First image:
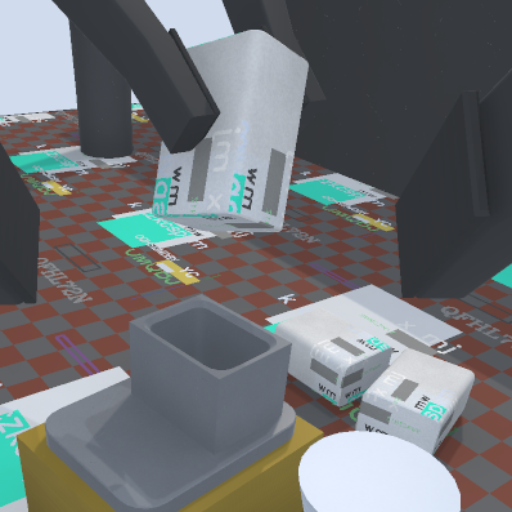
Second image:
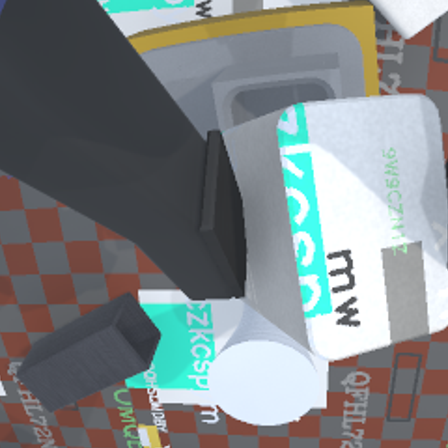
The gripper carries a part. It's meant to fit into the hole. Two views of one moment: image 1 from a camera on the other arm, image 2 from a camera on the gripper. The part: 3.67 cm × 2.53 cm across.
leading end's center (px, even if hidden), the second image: [272, 208]
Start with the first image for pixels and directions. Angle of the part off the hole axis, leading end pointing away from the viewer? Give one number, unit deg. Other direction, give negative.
-30
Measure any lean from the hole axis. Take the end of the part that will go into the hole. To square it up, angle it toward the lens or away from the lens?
Away from the lens
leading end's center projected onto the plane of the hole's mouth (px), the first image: [209, 332]
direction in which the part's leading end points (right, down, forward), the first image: [-0.15, 0.98, 0.09]
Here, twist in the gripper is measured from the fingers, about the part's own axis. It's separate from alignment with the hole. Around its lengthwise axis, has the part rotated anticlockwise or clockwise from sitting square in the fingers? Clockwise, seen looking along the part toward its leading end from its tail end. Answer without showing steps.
anticlockwise
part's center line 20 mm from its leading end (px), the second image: [304, 213]
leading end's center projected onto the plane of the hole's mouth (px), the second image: [284, 153]
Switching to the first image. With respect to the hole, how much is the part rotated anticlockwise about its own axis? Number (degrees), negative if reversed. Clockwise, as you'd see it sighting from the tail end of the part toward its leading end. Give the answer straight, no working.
-1
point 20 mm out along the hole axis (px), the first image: [212, 279]
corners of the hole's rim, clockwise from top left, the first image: [144, 322], [200, 300], [276, 342], [219, 369]
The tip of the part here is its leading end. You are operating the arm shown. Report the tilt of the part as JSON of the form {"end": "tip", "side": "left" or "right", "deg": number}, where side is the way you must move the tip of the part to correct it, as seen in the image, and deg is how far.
{"end": "tip", "side": "right", "deg": 6}
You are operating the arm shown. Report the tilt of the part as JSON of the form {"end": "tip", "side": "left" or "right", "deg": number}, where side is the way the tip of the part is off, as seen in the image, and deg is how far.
{"end": "tip", "side": "left", "deg": 6}
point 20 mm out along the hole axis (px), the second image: [279, 177]
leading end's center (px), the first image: [215, 223]
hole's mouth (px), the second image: [285, 153]
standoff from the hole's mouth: 0.0390 m
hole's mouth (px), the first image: [209, 332]
